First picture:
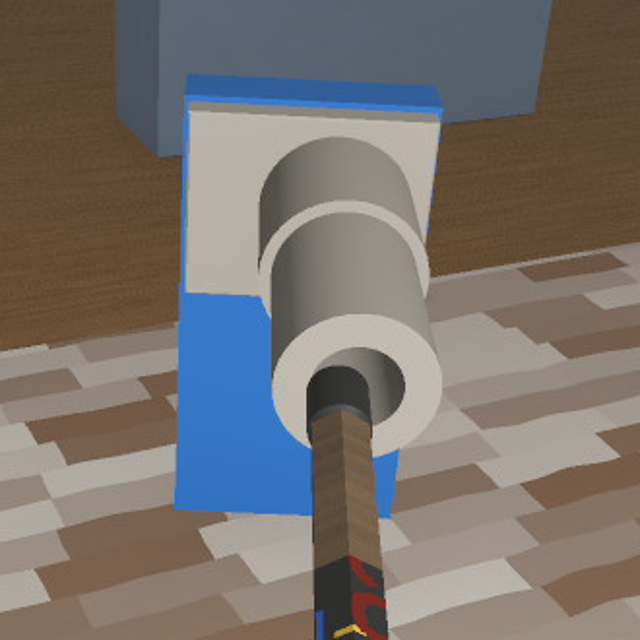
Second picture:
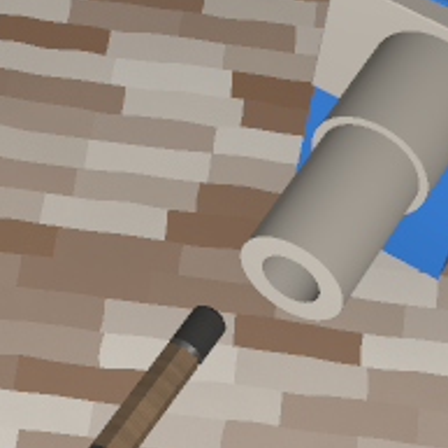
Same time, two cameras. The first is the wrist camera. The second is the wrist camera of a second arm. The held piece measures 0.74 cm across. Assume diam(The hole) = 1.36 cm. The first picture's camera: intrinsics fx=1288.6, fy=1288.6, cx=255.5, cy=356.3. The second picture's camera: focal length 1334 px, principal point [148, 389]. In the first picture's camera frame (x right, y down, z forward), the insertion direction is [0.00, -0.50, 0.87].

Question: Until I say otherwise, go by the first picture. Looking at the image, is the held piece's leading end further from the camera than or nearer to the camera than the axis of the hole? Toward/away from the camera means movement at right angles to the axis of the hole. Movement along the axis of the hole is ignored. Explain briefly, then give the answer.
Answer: The first picture: leading end at [337, 387], hole at [357, 388]
The second picture: leading end at [212, 316], hole at [290, 279]
Let g be the gap along the axis, d the offset away from the first picture's camera, and s the offset to the right in the first picture
s ≈ -2.5 mm
In the first picture it looks -0.4 mm out along the axis: 0.53 g + 0.85 d + 0.01 s = -0.4
In the second picture it looks 14.0 mm out along the axis: 0.85 g + 0.48 d - 0.19 s = 14.0
Solving: g = 24.9 mm, d = -16.0 mm
Answer: nearer
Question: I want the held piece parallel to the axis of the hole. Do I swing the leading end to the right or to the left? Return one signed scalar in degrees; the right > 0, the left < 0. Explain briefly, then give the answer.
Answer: Leading end at [337, 387]
30 mm back along its center line: [346, 549]
If it were straight, that would be at [352, 547]
The difference has a component of 7.0 px to the left
At about 10.2 px/mm, that's 7.0 / 10.2 = 0.7 mm
Its tail end leans asin(0.7 / 30) = 1° that way, so its leading end points to the right
Answer: -1
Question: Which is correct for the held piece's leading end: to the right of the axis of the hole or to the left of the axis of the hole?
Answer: left
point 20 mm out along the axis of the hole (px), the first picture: [367, 470]
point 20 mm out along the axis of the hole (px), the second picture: [241, 350]
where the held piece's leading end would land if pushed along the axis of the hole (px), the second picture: [277, 225]
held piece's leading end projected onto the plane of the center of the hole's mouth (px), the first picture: [328, 291]
